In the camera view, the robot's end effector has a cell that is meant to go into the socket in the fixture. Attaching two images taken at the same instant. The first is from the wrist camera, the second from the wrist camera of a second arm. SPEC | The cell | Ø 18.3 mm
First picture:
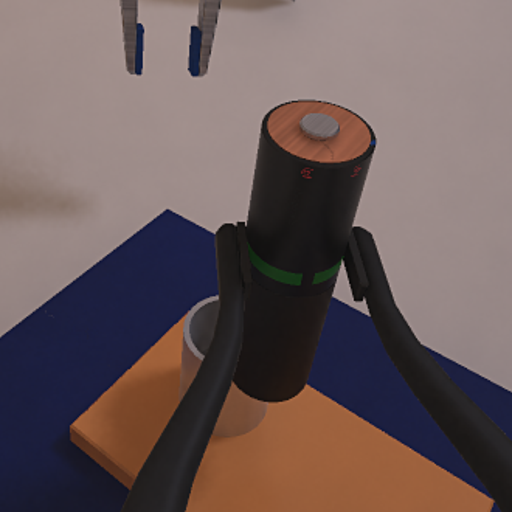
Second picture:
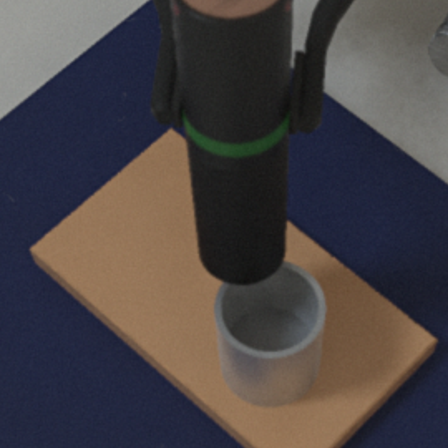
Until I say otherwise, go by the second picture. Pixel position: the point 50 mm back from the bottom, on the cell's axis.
x=234, y=58

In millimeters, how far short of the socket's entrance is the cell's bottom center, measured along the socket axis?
2.5 mm

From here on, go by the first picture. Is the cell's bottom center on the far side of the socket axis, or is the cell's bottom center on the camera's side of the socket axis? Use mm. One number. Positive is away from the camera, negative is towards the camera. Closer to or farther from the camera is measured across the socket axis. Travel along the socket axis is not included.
-10.0

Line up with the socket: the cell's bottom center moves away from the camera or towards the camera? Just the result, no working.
Away

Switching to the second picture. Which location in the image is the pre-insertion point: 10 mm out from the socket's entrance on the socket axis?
x=270, y=282

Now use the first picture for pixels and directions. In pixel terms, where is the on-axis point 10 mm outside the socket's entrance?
x=235, y=301

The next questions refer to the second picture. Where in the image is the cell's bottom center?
x=242, y=249

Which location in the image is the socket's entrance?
x=270, y=307

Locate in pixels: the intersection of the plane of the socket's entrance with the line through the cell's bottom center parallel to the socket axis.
x=242, y=256

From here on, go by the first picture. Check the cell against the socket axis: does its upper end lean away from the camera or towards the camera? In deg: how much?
Towards, 4°

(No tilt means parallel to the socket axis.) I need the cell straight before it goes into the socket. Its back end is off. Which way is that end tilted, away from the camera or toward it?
Toward the camera.

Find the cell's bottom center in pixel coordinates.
x=267, y=365

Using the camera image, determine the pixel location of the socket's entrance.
x=231, y=330

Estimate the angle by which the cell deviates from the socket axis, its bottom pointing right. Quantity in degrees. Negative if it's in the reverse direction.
-1

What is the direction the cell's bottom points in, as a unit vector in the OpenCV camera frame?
[-0.04, 0.78, 0.62]

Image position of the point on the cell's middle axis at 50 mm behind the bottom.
x=303, y=199

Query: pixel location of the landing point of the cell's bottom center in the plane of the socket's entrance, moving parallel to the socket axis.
x=265, y=372
